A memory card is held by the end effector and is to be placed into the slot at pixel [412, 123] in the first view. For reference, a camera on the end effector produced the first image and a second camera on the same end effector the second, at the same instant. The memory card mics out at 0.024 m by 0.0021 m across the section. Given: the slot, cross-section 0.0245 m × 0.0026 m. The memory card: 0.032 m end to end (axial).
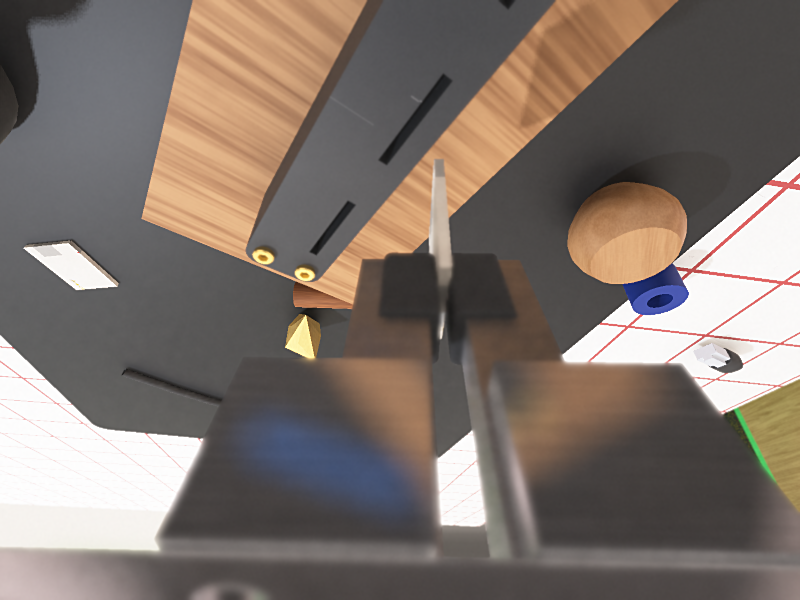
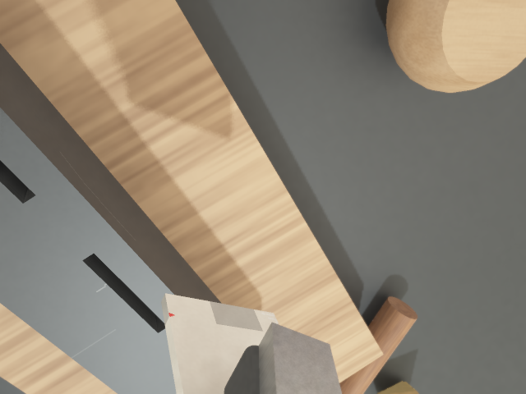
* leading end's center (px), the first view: (435, 201)
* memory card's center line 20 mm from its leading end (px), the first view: (438, 262)
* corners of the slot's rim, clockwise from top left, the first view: (443, 73), (452, 80), (386, 165), (378, 160)
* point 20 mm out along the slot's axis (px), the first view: (412, 179)
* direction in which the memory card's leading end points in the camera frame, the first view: [0.02, -0.80, 0.60]
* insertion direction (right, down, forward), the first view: [0.02, -0.80, 0.60]
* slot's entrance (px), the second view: (128, 296)
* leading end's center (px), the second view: (220, 307)
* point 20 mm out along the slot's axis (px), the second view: (133, 373)
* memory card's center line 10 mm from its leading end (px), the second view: (232, 342)
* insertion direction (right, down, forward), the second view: [-0.30, -0.44, 0.85]
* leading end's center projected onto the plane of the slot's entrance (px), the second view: (213, 287)
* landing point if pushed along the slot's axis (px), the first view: (434, 184)

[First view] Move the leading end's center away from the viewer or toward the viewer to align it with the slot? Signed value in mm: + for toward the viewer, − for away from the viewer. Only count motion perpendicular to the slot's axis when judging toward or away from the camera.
+16.6

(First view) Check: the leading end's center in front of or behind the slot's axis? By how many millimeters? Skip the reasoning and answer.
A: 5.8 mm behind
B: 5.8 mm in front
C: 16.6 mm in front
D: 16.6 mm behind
D

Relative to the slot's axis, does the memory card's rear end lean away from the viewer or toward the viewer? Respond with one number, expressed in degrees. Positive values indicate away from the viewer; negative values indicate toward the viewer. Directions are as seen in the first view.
0

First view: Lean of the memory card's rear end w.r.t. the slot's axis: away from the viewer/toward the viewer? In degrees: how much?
0°

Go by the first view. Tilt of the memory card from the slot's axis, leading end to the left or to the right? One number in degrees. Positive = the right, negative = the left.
0

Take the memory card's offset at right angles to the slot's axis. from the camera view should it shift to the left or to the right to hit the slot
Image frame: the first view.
to the left

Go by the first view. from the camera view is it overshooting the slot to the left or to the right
to the right

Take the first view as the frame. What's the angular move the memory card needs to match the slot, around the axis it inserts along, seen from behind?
36 degrees clockwise

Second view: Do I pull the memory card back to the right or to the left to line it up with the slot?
left

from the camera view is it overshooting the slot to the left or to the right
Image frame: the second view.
to the right
